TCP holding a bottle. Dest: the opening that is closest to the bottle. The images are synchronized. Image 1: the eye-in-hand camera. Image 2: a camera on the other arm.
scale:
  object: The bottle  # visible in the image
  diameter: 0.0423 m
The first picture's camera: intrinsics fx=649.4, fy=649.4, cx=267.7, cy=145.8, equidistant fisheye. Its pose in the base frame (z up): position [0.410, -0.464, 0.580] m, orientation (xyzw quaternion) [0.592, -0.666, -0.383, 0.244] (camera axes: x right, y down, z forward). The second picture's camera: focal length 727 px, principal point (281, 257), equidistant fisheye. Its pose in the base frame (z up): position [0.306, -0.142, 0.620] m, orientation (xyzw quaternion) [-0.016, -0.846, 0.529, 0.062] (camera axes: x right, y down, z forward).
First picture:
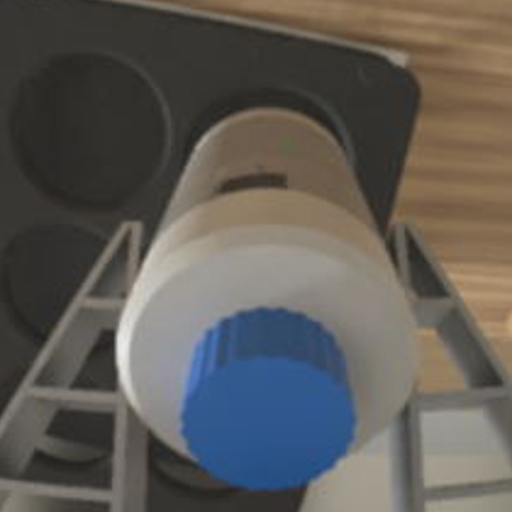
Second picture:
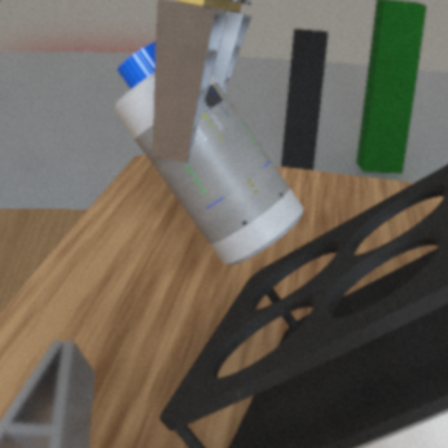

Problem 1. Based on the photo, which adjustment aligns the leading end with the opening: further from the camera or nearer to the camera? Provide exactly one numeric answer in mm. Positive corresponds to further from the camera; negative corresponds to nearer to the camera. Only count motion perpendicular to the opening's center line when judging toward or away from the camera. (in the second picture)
-0.1
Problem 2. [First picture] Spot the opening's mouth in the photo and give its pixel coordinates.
(268, 168)
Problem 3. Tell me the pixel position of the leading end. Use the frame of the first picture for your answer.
(268, 188)
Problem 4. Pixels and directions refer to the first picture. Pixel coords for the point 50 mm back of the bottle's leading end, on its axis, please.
(268, 270)
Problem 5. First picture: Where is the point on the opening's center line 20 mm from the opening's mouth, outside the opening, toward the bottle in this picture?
(268, 189)
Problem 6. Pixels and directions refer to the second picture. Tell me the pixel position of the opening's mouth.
(291, 274)
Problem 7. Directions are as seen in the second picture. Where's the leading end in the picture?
(265, 238)
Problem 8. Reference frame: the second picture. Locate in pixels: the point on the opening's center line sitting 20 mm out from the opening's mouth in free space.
(265, 238)
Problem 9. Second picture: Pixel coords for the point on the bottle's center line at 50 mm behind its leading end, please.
(198, 143)
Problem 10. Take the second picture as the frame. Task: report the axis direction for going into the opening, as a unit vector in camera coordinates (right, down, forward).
[0.56, 0.80, 0.21]
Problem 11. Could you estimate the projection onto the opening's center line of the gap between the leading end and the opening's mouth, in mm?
20.0 mm
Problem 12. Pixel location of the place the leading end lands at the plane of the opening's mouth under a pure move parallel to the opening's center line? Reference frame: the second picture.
(291, 275)
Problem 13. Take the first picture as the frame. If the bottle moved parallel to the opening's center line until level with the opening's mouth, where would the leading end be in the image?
(268, 167)
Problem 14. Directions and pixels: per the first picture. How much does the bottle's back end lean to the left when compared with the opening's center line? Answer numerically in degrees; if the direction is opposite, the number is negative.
0
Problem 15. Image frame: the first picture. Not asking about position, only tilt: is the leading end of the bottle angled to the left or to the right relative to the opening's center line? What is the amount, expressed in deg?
0 deg
